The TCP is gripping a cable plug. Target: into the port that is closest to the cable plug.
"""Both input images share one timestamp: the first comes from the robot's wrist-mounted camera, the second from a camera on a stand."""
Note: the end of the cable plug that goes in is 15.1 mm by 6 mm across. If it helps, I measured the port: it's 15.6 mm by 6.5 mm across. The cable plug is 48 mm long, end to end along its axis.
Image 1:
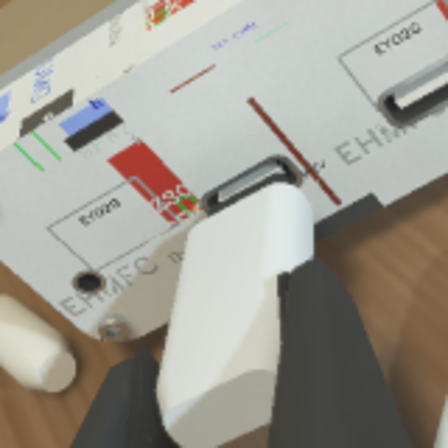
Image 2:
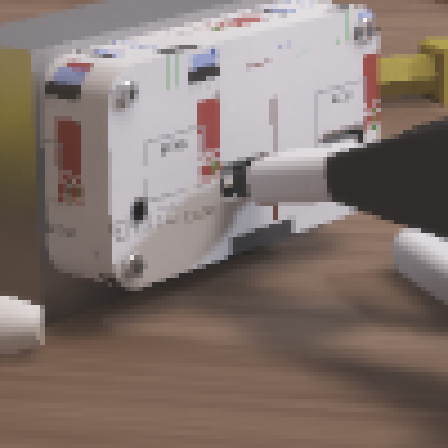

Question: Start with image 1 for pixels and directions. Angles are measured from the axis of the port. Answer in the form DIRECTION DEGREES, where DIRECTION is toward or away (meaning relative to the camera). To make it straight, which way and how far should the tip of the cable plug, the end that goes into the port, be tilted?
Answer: toward 10
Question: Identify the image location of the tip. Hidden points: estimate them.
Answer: (252, 202)
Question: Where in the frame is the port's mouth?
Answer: (251, 190)
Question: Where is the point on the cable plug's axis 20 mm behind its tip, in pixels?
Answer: (244, 274)
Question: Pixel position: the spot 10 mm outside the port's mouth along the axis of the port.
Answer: (256, 231)
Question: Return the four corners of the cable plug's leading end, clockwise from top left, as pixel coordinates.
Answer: (205, 209), (280, 168), (300, 195), (225, 235)
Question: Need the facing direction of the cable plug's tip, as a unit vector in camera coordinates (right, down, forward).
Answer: [0.08, -0.42, 0.91]
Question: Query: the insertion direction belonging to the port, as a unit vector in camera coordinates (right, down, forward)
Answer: [-0.07, -0.55, 0.83]
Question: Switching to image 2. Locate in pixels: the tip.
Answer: (256, 178)
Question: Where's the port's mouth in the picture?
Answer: (245, 177)
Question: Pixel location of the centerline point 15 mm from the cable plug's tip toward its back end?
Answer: (305, 175)
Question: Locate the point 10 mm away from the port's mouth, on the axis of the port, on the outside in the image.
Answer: (279, 184)
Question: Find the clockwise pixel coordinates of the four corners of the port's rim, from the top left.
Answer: (221, 170), (267, 156), (267, 184), (222, 198)
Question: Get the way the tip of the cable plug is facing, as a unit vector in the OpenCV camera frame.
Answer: [-0.70, 0.08, 0.71]
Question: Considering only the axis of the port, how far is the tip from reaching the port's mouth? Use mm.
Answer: 3 mm
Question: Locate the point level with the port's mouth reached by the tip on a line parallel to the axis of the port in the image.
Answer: (245, 176)
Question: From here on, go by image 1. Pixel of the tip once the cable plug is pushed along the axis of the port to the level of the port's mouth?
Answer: (250, 190)
